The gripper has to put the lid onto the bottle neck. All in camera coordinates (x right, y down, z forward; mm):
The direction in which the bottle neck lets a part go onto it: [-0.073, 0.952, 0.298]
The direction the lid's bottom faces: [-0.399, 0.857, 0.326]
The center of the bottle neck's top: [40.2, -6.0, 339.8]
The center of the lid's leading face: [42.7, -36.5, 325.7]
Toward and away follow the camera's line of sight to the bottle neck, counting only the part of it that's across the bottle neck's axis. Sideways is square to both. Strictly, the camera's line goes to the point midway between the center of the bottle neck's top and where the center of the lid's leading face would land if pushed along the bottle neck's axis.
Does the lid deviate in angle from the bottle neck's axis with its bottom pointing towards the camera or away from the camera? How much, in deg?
0°
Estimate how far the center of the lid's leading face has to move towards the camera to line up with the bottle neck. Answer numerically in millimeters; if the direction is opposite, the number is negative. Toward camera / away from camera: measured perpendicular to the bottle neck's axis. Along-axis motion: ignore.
-4.3
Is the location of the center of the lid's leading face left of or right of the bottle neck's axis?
right
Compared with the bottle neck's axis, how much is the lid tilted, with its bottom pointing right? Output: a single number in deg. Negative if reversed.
-20
